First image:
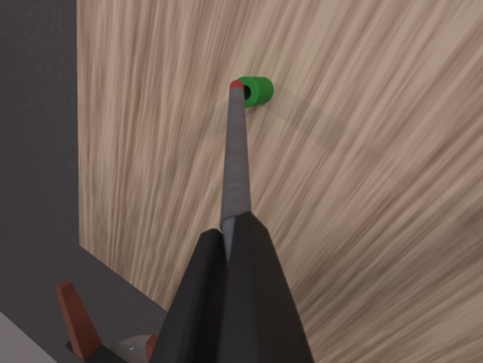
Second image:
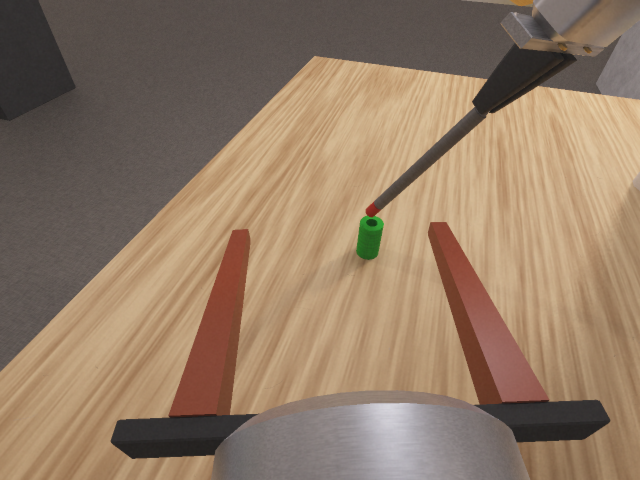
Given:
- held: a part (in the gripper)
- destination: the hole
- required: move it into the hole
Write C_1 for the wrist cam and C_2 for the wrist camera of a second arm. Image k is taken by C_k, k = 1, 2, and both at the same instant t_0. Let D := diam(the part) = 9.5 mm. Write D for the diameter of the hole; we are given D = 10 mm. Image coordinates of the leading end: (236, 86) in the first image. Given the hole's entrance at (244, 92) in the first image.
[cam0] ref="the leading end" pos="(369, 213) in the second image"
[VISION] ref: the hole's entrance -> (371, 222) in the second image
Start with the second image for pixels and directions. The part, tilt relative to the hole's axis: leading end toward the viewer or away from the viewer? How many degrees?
10° away
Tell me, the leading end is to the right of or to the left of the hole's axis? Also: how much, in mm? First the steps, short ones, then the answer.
Leading end at (369, 213), hole at (371, 222)
Gap along the axis ≈ 7.7 mm
Pushed straight in, it lands at (368, 219)
Its miss has a component of 4.0 px to the left
Scale that way ≈ 1.16 px/mm
Offset = 4.0 / 1.16 = 3.4 mm
Final answer: 3.4 mm left
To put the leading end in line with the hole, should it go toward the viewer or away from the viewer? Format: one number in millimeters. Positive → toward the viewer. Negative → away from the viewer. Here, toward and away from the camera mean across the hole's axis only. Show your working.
The second image: leading end at (369, 213), hole at (371, 222)
The first image: leading end at (236, 86), hole at (244, 92)
Let g be the gap along the axis, d the offset away from the second image's camera, and s the offset to the right in the second image
s ≈ -3.4 mm
In the second image it looks 7.7 mm out along the axis: 0.76 g + 0.65 d = 7.7
In the first image it looks -4.1 mm across the axis (down is positive): -0.92 d + 0.39 s = -4.1
Solving: g = 7.6 mm, d = 3.0 mm
Final answer: 3.0
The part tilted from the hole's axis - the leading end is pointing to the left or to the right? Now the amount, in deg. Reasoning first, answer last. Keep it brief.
Leading end at (369, 213)
50 mm back along its center line: (406, 179)
If it were straight, that would be at (376, 162)
The difference has a component of 31.3 px to the right
At about 1.34 px/mm, that's 31.3 / 1.34 = 23.4 mm
Its back end leans asin(23.4 / 50) = 28° that way, so its leading end points to the left
Final answer: 28° left
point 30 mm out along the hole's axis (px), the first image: (224, 94)
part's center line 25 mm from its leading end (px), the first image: (236, 100)
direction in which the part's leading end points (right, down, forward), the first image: [-0.03, -0.65, 0.76]
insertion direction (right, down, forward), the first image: [0.40, -0.37, 0.84]
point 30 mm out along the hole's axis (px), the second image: (376, 194)
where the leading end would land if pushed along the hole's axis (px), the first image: (241, 86)
